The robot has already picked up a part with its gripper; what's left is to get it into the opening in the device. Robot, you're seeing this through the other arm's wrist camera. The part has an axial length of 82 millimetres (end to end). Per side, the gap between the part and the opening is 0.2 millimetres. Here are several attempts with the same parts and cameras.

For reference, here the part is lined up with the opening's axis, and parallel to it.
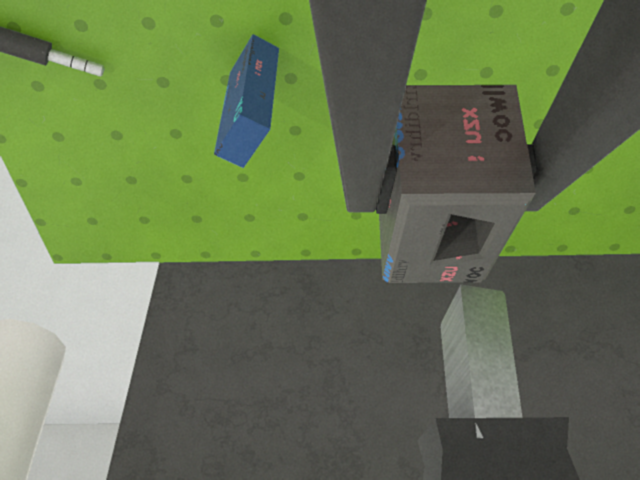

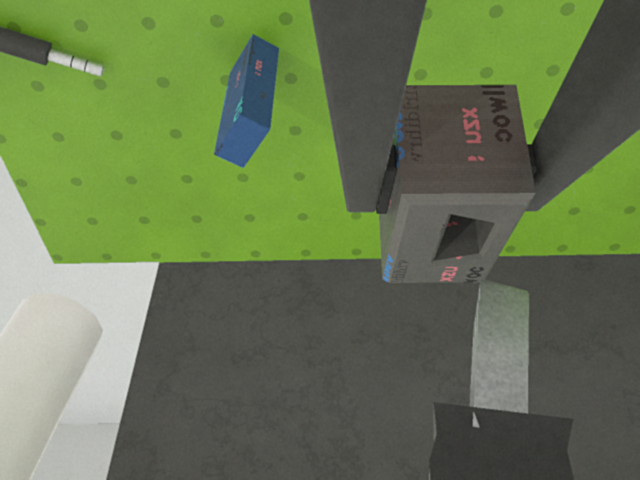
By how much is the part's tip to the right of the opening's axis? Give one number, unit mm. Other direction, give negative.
+5.1
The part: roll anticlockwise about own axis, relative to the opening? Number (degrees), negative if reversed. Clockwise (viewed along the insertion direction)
+9
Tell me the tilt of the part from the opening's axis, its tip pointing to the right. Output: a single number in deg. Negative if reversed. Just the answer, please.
+9
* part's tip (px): (500, 304)
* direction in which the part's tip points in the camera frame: [0.16, -0.86, 0.48]
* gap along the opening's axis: 13.3 mm
